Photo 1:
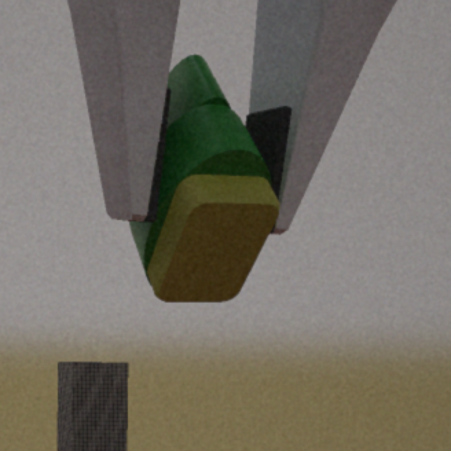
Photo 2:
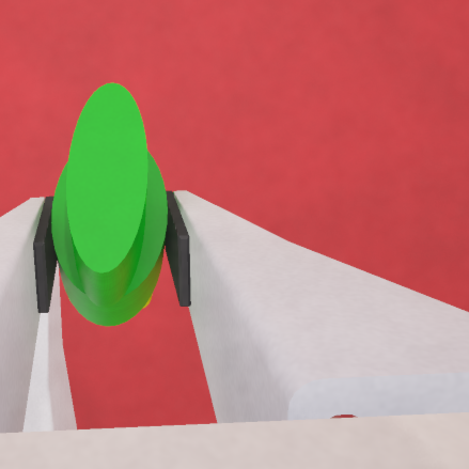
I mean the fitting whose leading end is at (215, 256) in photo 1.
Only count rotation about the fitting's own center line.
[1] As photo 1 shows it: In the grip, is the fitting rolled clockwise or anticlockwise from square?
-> anticlockwise

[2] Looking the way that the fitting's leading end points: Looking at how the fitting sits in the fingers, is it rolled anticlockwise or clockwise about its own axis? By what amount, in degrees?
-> 5 degrees clockwise

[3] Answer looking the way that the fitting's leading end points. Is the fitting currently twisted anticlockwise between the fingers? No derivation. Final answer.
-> no

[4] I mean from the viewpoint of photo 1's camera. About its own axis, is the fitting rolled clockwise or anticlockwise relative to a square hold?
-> anticlockwise
